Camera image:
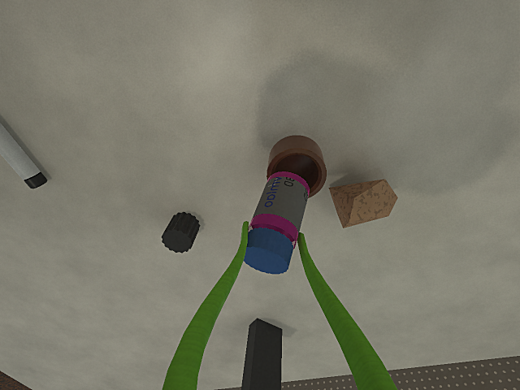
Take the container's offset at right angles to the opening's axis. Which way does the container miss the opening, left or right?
left

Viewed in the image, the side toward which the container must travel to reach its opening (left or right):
Right

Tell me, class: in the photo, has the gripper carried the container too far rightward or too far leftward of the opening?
It has carried it too far leftward.

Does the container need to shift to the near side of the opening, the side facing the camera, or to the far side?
near

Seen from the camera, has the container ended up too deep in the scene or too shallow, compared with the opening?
Too deep

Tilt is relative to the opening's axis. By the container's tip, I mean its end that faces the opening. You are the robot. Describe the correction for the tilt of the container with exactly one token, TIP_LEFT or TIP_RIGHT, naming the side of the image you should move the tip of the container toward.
TIP_LEFT

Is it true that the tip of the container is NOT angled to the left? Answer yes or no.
yes

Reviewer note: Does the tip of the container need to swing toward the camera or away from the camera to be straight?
The tip needs to swing 15° away from the camera.
